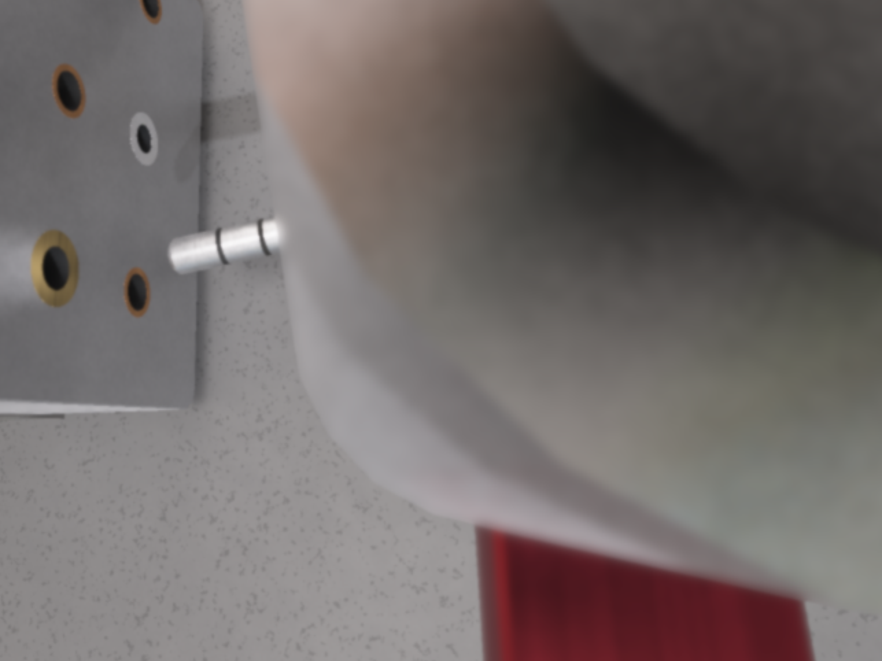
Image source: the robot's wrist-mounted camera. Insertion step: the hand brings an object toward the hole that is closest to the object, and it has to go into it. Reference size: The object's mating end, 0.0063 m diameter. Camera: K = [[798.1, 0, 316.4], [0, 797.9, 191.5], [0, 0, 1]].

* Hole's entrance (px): x=137, y=292
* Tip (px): x=173, y=257
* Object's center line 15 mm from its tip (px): x=254, y=239
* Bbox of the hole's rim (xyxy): [127, 273, 147, 311]
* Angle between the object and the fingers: 76 degrees
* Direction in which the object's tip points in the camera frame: [-0.96, 0.22, 0.17]
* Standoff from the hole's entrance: 10.8 mm
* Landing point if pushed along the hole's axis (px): x=118, y=262
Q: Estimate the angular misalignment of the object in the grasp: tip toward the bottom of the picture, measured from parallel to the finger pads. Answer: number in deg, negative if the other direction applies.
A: +9
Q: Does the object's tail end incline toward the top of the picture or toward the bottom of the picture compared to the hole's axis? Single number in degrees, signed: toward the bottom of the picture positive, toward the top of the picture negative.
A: -7
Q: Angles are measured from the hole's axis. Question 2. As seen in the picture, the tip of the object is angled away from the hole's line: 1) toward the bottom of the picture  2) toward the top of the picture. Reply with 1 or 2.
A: 1
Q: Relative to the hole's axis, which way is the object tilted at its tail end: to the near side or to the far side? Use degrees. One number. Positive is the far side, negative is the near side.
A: +7
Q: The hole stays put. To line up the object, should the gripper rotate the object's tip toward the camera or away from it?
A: Rotate the tip 7° away from the camera.
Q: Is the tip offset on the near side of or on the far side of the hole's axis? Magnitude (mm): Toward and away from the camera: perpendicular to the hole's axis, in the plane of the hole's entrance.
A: Near side, 5.5 mm
